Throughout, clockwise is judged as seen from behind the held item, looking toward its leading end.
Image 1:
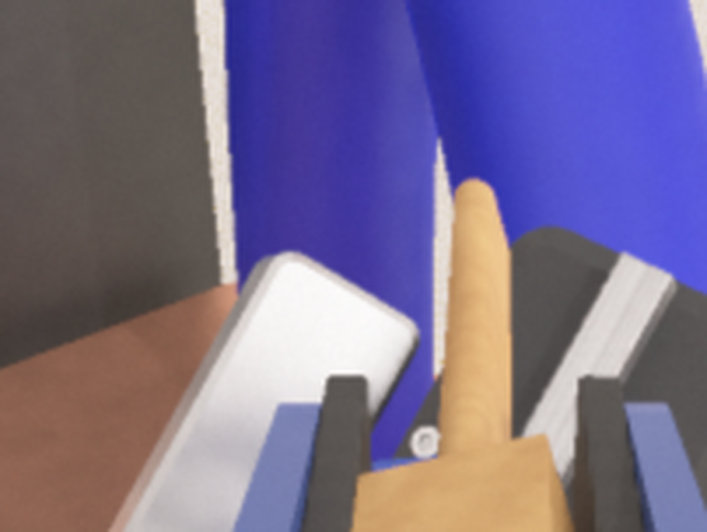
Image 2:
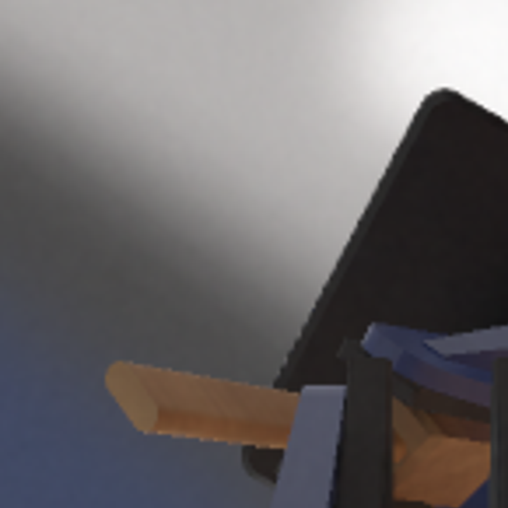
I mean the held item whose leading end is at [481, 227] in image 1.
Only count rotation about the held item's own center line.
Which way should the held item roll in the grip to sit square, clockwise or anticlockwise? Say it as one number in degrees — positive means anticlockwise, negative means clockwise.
-15
